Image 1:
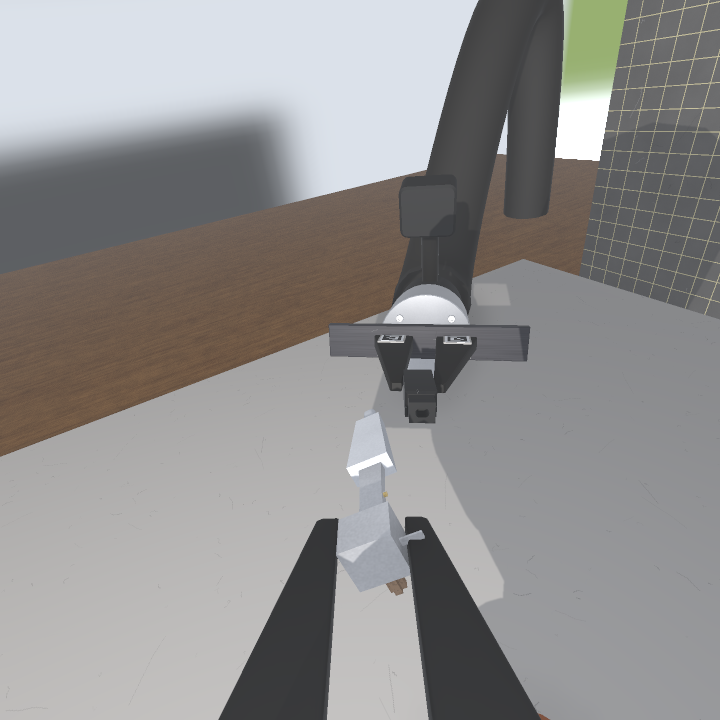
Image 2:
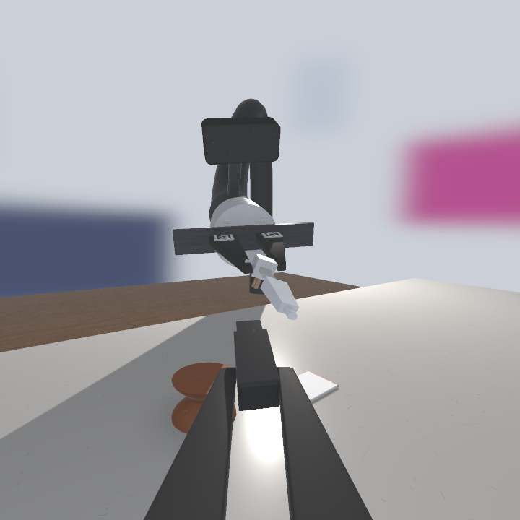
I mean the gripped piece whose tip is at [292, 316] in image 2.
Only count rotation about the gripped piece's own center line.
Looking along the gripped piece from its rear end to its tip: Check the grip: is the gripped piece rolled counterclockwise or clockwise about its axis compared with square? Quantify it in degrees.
24° counterclockwise

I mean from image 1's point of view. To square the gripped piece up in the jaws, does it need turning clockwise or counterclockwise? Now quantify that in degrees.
24° clockwise
